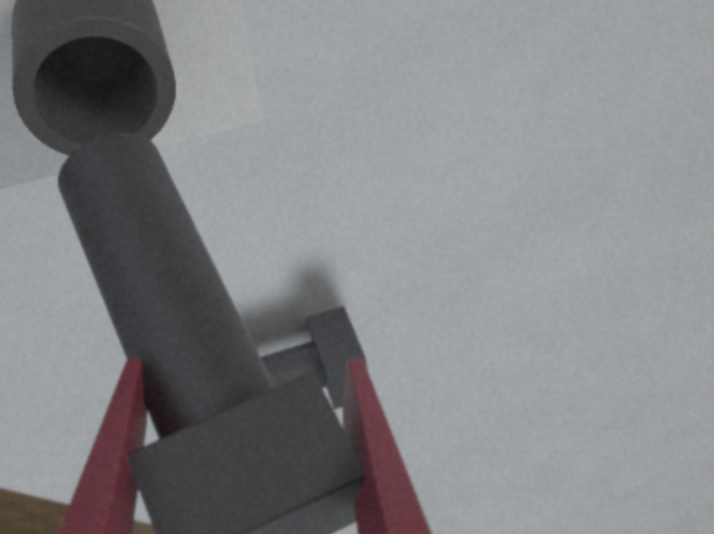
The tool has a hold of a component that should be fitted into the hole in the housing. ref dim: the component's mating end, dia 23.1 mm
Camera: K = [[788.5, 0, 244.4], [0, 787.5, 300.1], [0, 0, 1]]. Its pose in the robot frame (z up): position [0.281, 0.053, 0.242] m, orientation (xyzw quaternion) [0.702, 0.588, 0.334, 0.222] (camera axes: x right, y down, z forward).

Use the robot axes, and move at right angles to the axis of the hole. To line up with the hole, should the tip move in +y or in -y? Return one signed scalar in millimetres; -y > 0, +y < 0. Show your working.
Move right ≈ -0.3 mm, along [0.09, 1.00, 0.00]
Move away from the camera ≈ -9.1 mm, along [1.00, -0.09, 0.00]
y: -0.3 × 1.0 + -9.1 × -0.09 = 0.5 mm
=> -0.5

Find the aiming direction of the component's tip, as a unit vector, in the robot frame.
[-0.24, -0.19, -0.95]

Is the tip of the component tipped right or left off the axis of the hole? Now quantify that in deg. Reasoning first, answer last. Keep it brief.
Tip at (109, 171)
50 mm back along its center line: (195, 364)
If it were straight, that would be at (136, 343)
The difference has a component of 57.7 px right
At about 5.57 px/mm, that's 57.7 / 5.57 = 10.4 mm
Its rear end leans asin(10.4 / 50) = 12° that way, so its tip points left
=> 12 degrees left

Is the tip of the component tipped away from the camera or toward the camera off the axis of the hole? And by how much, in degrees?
13 degrees toward

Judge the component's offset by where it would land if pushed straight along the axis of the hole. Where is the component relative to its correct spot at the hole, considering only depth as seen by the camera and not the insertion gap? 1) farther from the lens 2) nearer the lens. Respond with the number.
1

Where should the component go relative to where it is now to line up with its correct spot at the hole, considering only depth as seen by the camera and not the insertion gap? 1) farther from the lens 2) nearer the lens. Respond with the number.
2
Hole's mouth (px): (96, 93)
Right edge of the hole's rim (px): (157, 87)
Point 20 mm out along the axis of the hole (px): (104, 145)
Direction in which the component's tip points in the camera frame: [-0.40, -0.80, 0.45]
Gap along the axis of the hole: 16.9 mm
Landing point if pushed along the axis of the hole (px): (103, 128)
